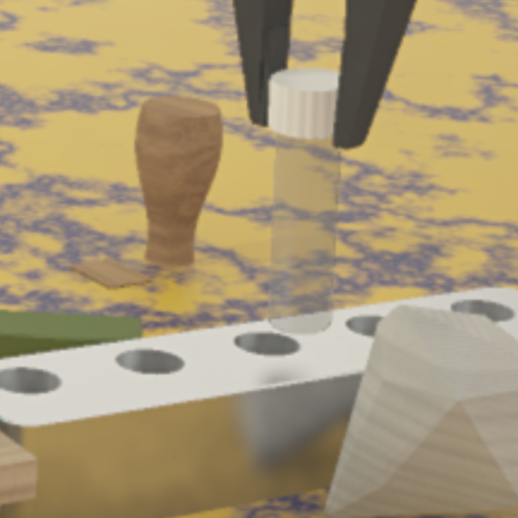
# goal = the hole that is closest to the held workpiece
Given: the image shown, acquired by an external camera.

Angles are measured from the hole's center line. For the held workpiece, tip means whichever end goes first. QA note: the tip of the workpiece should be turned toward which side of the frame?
Left
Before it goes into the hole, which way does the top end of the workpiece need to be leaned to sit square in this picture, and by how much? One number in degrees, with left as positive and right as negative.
-3°
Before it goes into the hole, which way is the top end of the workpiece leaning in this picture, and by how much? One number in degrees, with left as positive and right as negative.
3°
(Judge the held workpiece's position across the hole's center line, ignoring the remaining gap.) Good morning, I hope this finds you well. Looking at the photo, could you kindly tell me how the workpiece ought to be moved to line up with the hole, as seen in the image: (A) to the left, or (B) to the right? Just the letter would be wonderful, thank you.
A
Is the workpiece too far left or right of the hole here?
right
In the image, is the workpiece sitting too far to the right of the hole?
Yes
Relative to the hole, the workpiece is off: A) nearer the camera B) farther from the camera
A
